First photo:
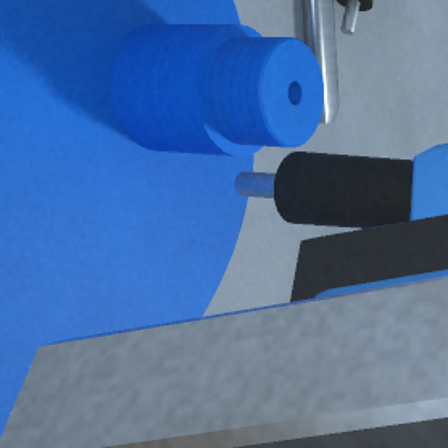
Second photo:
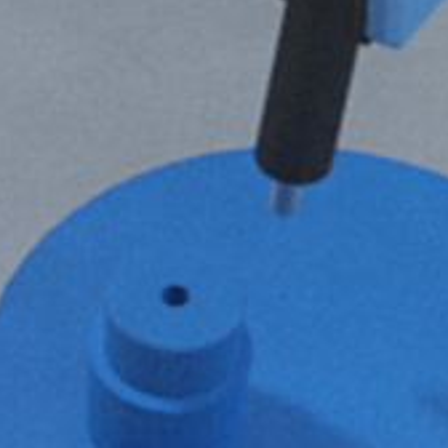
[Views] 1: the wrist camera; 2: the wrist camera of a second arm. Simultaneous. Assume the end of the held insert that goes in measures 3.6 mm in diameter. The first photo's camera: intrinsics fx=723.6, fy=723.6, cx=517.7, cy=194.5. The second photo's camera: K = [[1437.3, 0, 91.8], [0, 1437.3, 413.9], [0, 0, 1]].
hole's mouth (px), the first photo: (295, 93)
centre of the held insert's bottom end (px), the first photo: (242, 183)
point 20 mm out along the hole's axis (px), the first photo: (407, 97)
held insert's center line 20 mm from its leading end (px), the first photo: (364, 192)
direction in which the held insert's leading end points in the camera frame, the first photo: [-0.95, -0.07, 0.31]
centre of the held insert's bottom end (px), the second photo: (282, 208)
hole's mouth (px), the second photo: (175, 295)
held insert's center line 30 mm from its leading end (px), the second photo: (322, 24)
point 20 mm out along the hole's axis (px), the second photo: (186, 180)
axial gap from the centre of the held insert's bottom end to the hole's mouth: 1.5 mm
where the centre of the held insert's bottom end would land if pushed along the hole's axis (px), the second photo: (281, 216)
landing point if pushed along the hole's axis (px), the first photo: (234, 182)
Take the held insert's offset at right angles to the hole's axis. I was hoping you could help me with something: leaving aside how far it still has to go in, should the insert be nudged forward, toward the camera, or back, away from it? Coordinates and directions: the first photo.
back
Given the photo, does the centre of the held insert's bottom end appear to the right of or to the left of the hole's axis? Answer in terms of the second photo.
right
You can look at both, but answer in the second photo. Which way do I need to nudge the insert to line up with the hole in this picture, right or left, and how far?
Left, 12.1 mm
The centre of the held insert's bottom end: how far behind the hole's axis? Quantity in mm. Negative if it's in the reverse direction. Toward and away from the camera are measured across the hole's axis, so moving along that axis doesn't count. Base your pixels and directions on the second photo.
+16.2
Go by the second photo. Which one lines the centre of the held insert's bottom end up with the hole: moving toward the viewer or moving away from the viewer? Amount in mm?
toward, 16.2 mm
